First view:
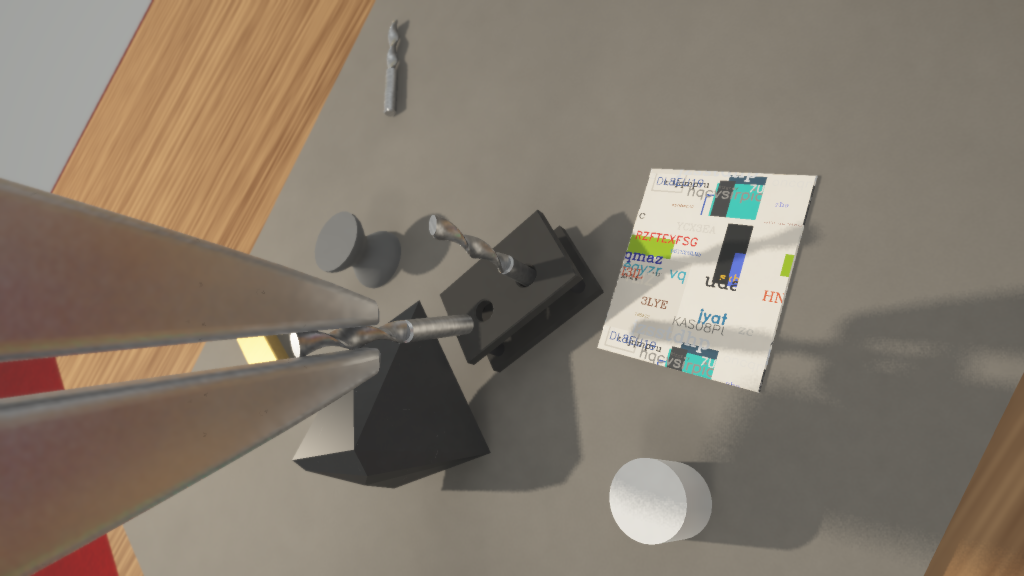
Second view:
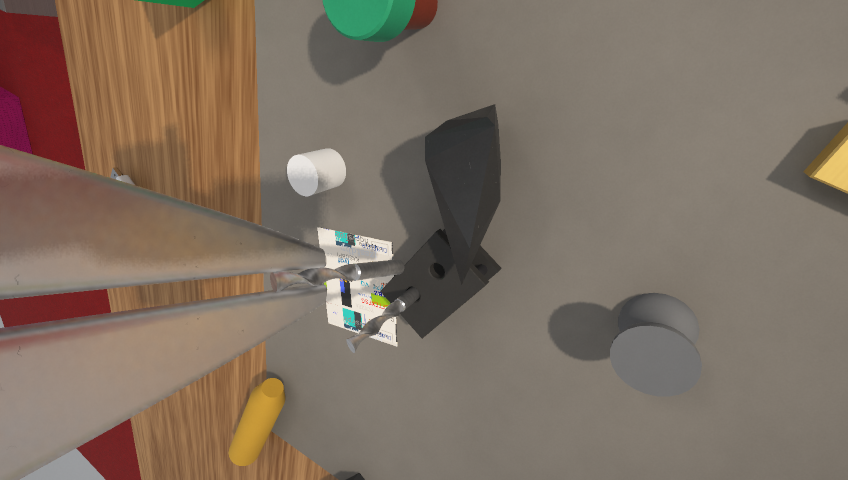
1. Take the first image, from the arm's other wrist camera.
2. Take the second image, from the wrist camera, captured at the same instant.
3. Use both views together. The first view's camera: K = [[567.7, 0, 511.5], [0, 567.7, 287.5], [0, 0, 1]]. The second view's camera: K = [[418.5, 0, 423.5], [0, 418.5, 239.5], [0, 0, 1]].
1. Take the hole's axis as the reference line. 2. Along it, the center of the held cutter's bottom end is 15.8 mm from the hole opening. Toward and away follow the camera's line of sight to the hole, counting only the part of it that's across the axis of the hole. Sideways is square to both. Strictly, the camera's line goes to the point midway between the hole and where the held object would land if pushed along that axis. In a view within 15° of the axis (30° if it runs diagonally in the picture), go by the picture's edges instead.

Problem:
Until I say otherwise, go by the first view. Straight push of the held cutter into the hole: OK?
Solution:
Not yet. Swing the held cutter's tail end 16° up in the image and 7° away from the camera, pivoting on its leading end. Shift the held cutter 6.1 mm up in the image and 9.5 mm away from the camera. Then slide it straight in.
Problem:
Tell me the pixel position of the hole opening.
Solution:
x=483, y=310
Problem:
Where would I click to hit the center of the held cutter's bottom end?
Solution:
x=466, y=324
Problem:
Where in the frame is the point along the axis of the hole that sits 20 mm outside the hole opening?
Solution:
x=444, y=294
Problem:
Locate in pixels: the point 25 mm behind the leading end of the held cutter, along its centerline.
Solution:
x=409, y=330
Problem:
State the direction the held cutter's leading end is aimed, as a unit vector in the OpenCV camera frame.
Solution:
[0.56, -0.02, 0.83]
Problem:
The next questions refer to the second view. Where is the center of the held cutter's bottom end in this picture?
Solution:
x=399, y=266
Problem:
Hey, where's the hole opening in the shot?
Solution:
x=436, y=271
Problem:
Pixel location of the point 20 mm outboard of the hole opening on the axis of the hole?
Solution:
x=413, y=290
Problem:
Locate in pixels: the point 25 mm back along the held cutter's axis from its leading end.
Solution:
x=357, y=271
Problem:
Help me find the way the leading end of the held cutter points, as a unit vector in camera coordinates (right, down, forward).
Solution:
[0.56, -0.02, 0.83]
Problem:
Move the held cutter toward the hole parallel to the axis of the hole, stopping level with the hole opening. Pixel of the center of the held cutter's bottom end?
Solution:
x=418, y=253
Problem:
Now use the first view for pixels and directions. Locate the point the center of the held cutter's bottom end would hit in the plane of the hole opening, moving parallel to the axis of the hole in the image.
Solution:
x=497, y=335
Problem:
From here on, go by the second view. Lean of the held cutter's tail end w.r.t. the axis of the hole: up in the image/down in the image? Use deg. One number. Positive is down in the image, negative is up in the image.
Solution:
-16
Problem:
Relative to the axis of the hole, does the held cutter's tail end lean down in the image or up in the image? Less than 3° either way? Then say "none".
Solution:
up
